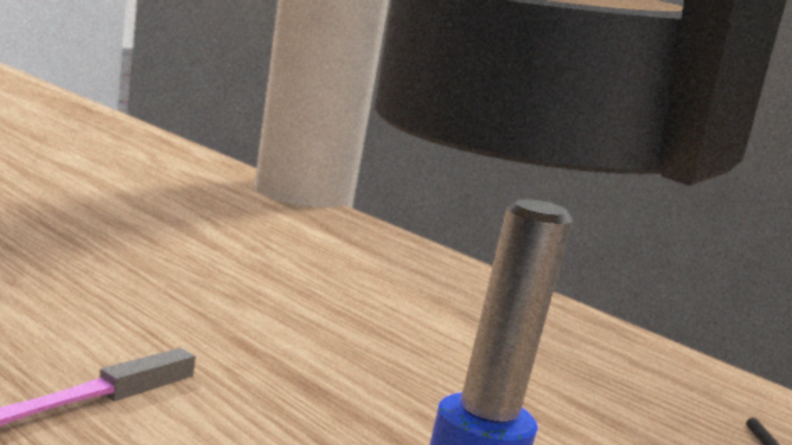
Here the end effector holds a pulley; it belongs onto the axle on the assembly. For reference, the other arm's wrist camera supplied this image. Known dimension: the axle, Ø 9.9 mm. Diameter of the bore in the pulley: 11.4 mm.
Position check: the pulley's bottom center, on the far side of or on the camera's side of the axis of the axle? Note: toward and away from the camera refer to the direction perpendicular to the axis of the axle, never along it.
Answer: Camera's side
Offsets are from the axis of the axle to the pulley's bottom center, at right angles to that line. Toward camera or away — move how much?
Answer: 3 mm away from the camera.
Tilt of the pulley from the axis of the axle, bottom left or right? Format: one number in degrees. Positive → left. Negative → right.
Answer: -1
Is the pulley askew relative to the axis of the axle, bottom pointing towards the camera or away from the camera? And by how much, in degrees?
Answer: Away, 1°
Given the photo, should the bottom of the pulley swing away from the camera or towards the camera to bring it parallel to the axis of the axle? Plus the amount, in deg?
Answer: Towards, 1°
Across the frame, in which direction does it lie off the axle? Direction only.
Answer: left
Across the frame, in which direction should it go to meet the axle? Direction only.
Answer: right
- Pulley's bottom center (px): [536, 131]
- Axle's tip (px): [541, 206]
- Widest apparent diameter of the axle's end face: 52 px
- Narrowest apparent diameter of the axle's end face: 12 px
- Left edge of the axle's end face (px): [515, 201]
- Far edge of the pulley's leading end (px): [544, 105]
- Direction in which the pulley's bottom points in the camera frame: [-0.09, 0.91, 0.42]
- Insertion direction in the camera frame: [-0.11, 0.91, 0.41]
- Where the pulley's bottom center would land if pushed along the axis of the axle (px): [517, 207]
